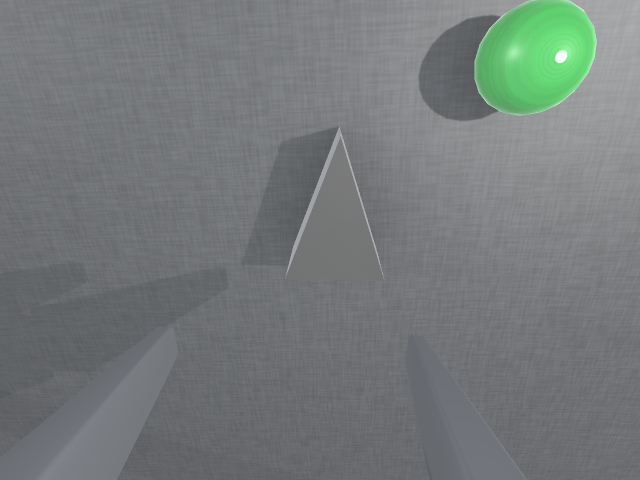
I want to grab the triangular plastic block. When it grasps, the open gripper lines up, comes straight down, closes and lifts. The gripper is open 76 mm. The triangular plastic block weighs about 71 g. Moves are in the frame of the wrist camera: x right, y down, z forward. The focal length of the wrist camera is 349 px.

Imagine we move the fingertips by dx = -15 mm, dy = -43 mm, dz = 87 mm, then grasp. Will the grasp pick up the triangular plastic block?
No
